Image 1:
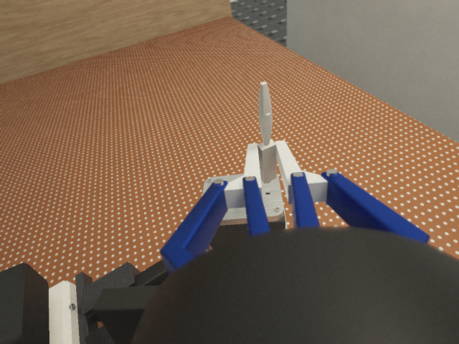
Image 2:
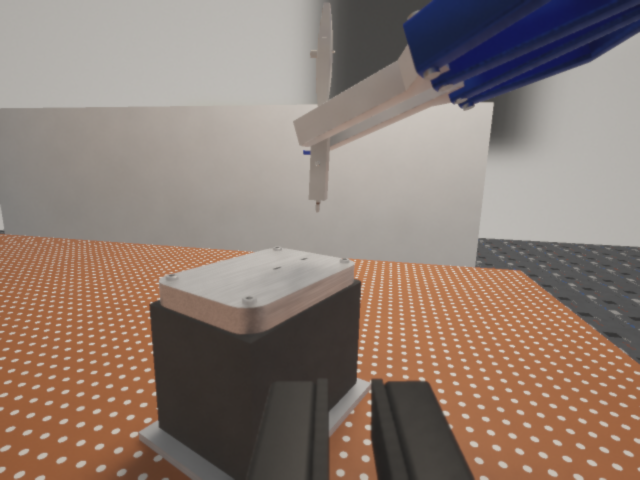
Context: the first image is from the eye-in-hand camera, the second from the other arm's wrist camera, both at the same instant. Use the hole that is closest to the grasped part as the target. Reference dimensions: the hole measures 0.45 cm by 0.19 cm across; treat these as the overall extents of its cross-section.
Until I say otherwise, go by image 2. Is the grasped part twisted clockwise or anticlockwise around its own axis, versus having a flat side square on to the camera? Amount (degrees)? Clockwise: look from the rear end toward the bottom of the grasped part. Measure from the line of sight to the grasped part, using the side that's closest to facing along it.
Can't tell exactly from this view: somewhere between 52 degrees clockwise and 2 degrees clockwise. I'd look again from closer, or from another side.

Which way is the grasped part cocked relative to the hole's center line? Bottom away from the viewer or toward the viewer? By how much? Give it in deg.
0 degrees

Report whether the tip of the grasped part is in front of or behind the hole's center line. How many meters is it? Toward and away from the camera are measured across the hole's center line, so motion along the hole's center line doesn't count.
0.0027 m in front

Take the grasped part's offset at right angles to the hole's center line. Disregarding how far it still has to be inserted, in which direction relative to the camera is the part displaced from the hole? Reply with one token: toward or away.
toward

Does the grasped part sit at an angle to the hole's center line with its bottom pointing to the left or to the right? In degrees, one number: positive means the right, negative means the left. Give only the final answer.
-1

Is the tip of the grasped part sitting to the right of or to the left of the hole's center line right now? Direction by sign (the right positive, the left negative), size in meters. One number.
0.0058

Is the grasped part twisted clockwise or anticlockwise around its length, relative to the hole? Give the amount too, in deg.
Unclear from this view: somewhere between 6 degrees anticlockwise and 56 degrees anticlockwise. I'd look again from closer, or from another side.

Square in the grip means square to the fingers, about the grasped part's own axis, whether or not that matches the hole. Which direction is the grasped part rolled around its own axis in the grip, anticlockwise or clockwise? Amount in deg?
Can't tell exactly from this view: somewhere between 6 degrees clockwise and 44 degrees anticlockwise. A closer look or another angle would help.

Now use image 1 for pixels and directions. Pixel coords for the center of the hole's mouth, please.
(267, 193)

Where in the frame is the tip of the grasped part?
(268, 182)

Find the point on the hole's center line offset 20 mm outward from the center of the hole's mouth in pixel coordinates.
(266, 178)

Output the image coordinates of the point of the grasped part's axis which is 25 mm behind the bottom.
(267, 160)

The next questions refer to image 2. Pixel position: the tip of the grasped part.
(317, 212)

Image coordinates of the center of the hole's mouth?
(303, 258)

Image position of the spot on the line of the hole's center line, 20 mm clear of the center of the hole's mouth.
(304, 215)

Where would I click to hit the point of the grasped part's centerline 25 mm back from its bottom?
(320, 153)

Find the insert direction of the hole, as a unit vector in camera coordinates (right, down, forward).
[-0.02, 0.98, 0.20]

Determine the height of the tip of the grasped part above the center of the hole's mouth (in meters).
0.0221

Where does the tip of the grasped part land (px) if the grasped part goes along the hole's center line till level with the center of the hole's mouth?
(316, 260)

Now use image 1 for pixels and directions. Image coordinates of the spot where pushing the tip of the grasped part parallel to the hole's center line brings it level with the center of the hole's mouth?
(269, 199)

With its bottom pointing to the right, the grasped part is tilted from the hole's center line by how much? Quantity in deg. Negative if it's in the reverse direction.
-1
